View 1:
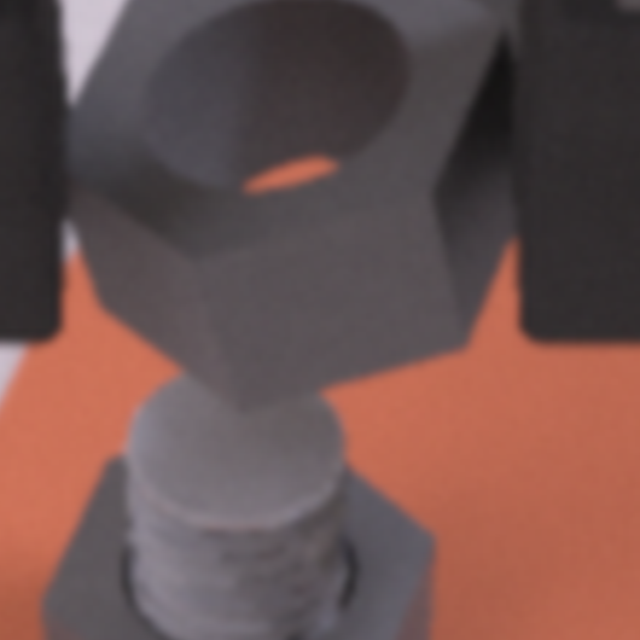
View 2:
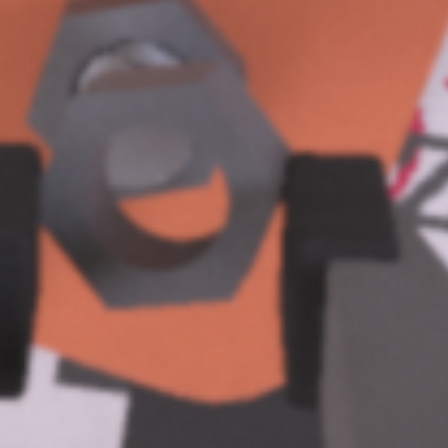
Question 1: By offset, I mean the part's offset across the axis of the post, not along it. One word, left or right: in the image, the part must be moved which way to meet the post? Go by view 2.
left

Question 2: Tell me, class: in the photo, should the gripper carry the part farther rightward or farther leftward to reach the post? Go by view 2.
It should carry it farther leftward.

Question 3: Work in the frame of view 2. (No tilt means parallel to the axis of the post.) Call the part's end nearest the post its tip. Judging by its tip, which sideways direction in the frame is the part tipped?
Right
